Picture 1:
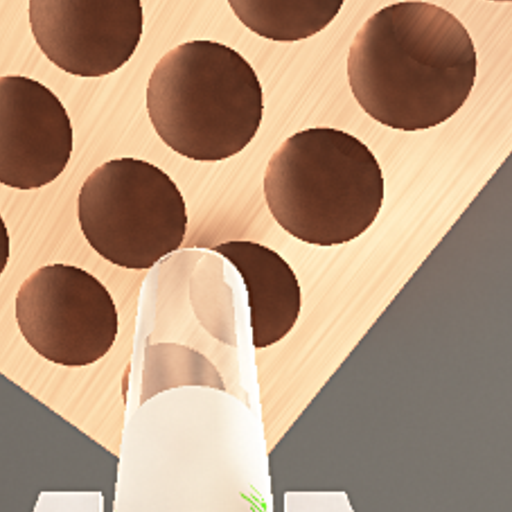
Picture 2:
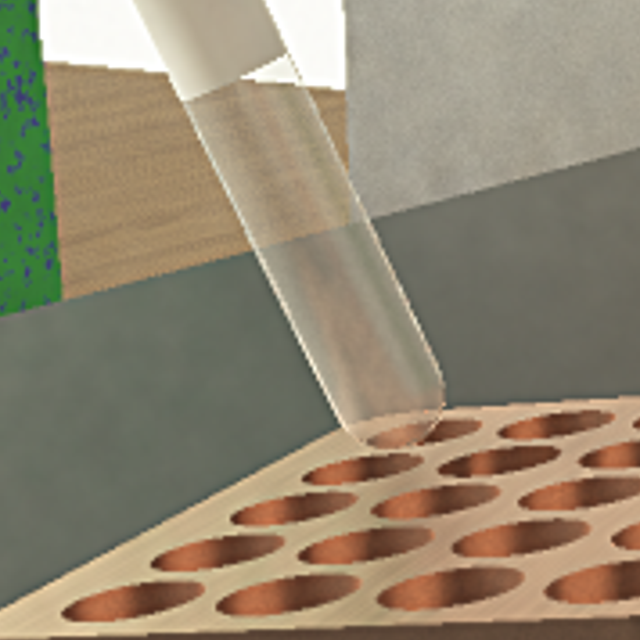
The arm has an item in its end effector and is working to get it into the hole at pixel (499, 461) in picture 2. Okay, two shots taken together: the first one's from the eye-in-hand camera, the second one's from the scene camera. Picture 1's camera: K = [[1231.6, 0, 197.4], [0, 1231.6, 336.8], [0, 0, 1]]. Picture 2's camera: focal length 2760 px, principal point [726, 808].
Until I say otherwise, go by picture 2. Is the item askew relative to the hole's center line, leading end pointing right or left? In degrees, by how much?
15.6° right
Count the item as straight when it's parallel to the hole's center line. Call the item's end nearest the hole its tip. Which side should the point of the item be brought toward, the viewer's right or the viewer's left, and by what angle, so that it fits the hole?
The viewer's left, 15.6°
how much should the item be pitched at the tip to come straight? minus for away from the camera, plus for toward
+2.4°
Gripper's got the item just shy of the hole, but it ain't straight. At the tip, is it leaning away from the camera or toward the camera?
Away
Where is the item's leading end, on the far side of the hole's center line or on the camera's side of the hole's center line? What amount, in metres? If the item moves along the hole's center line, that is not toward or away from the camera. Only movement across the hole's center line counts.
0.0077 m to the far side
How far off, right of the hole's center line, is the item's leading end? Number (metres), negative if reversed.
-0.0112
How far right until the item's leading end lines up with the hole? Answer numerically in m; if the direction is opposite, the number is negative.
0.0112
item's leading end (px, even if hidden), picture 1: [193, 284]
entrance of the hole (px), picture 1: [131, 214]
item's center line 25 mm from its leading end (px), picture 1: [193, 349]
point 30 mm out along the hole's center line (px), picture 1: [56, 281]
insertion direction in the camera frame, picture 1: [0.27, -0.37, 0.89]
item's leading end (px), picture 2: [412, 442]
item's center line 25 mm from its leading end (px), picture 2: [331, 274]
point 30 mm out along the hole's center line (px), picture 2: [462, 236]
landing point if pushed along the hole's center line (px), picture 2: [415, 462]
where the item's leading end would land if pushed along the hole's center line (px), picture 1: [198, 277]
